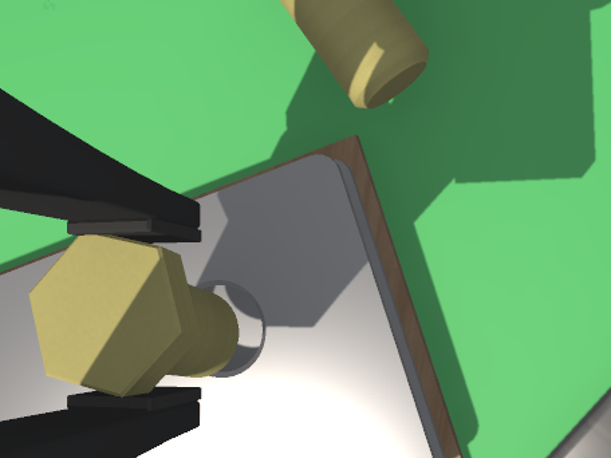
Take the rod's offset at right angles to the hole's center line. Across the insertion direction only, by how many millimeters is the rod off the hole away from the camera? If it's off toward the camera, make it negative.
+1.1 mm

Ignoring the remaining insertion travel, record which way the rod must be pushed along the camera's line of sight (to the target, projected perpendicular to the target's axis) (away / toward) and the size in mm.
Toward, 1.1 mm

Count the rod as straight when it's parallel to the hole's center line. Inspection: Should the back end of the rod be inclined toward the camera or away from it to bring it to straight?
The back end should be inclined 3.4° away from the camera.

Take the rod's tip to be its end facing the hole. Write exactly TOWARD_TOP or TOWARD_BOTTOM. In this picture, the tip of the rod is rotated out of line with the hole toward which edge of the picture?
TOWARD_BOTTOM

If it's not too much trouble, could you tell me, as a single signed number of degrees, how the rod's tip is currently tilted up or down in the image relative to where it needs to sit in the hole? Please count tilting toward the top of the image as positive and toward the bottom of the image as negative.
-10.7°

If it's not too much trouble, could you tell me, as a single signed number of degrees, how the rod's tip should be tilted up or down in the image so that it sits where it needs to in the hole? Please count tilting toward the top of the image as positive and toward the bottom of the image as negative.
+10.7°
